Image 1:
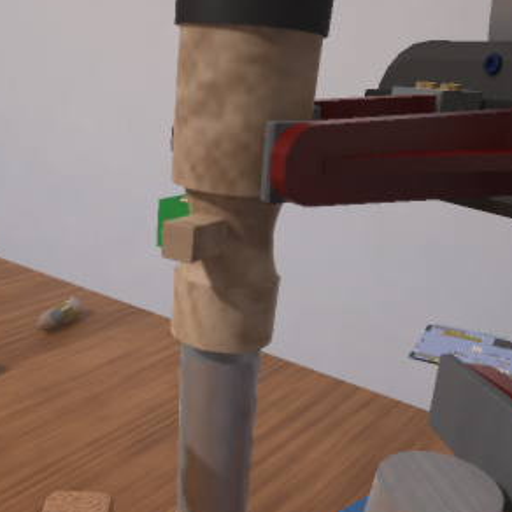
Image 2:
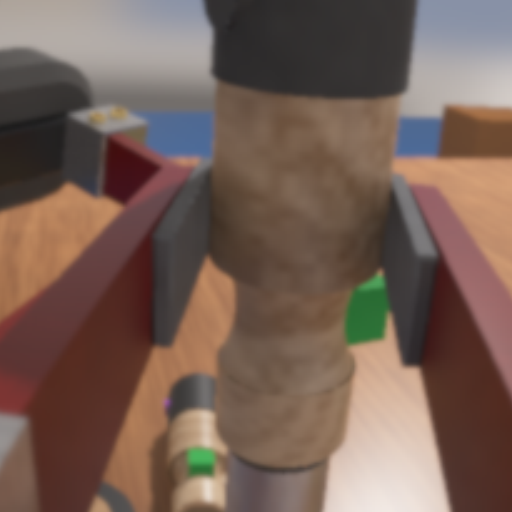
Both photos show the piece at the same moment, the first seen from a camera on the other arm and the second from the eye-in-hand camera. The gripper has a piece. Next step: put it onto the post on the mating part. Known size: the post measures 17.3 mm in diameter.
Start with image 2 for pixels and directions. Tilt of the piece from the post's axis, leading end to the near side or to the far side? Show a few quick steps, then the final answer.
If it were straight, the piece would be seen about 56° from end-on
It's seen about 54° from end-on
Its upper end leans 56 - 54 = 2° to the near side, so its leading end points to the far side
Final answer: Far side
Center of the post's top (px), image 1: [221, 346]
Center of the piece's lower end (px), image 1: [221, 333]
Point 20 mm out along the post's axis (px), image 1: [226, 256]
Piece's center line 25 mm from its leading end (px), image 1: [233, 215]
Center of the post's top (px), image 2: [279, 442]
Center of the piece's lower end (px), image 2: [280, 427]
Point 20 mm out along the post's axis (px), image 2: [288, 337]
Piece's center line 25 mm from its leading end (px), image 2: [291, 292]
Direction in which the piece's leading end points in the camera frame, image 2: [-0.08, 0.94, 0.34]
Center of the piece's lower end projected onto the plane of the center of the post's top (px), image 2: [279, 442]
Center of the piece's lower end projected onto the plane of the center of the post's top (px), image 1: [220, 346]
